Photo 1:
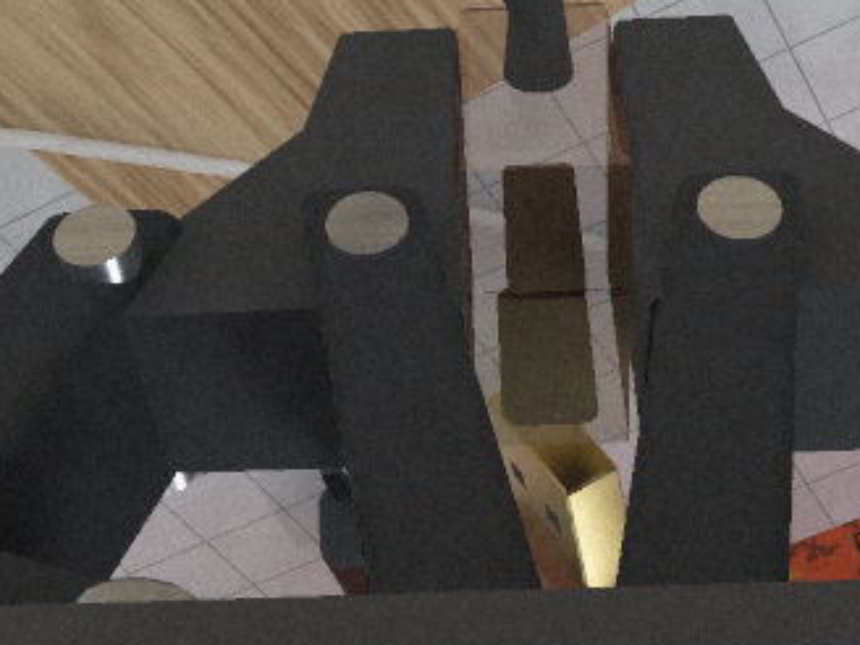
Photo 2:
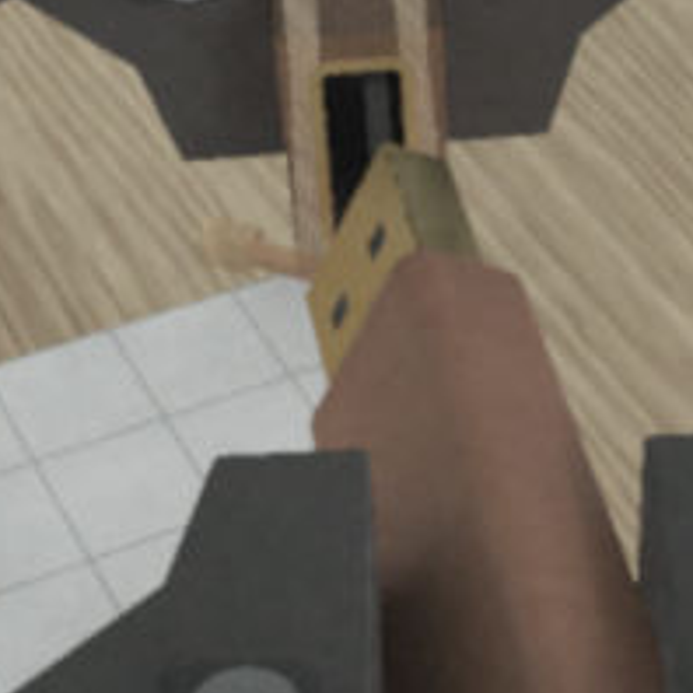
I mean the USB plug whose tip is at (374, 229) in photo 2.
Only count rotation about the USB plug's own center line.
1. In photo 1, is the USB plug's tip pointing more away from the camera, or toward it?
Toward
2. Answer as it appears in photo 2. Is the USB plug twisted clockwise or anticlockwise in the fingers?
Clockwise
